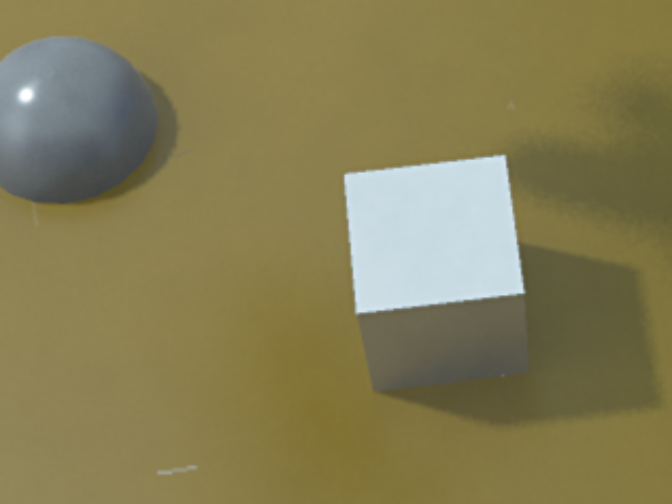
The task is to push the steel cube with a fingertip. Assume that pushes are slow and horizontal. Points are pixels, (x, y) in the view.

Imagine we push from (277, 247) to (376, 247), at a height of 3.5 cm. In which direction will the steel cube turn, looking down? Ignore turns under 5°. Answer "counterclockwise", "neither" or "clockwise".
neither
